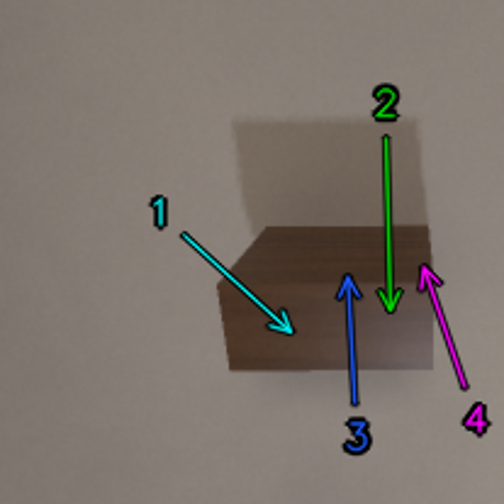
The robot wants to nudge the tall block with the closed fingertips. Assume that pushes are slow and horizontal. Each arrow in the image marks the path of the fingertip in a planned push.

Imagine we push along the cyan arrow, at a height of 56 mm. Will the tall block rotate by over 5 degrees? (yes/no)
yes
